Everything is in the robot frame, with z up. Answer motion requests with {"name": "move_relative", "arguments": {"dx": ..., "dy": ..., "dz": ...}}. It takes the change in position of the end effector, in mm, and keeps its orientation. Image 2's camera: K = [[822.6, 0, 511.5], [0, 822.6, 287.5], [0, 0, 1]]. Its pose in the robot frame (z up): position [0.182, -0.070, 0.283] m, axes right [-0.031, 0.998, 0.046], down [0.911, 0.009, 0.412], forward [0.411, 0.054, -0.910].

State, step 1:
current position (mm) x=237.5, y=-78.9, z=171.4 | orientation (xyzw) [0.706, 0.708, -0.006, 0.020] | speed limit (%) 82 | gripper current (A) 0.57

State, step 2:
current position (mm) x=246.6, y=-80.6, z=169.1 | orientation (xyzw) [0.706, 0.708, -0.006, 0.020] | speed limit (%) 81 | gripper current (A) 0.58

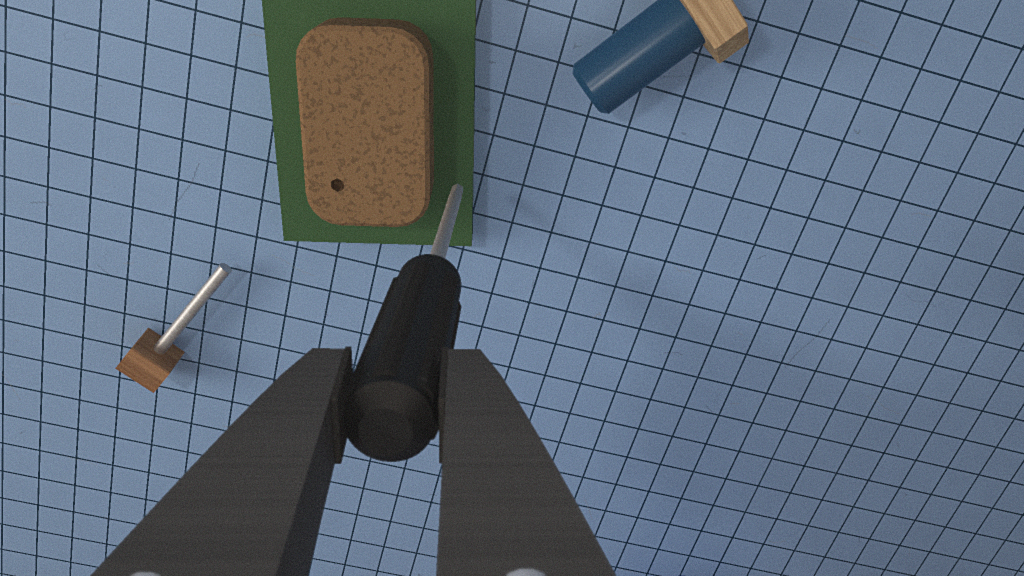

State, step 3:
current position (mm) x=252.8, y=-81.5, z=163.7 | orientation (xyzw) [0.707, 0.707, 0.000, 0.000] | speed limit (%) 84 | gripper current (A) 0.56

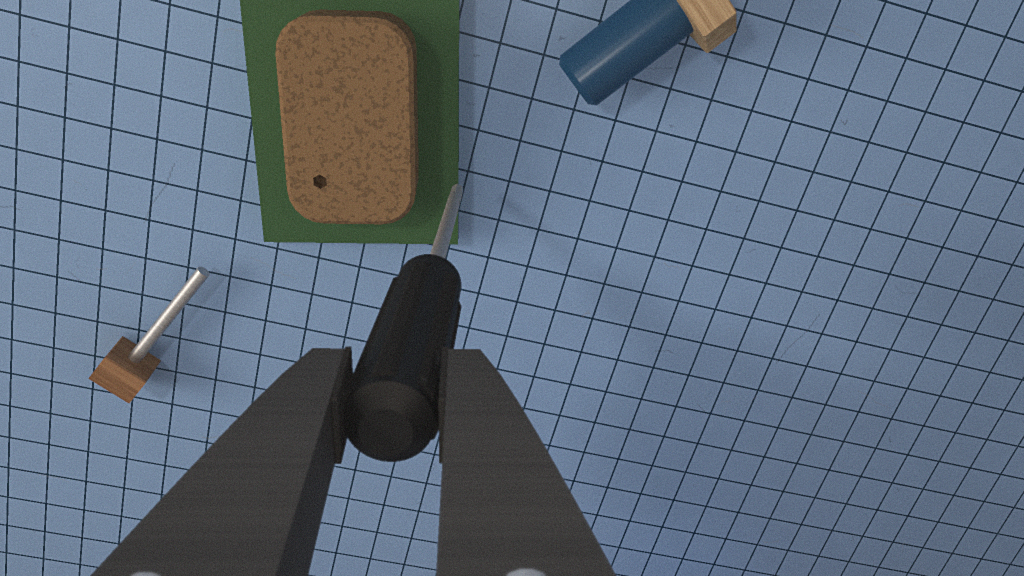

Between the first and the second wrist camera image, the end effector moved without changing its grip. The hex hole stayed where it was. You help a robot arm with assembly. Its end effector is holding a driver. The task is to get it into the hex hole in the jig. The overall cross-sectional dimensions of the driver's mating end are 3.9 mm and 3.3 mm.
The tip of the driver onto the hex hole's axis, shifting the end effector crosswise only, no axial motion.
{"name": "move_relative", "arguments": {"dx": -0.8, "dy": -43.5, "dz": 0.0}}
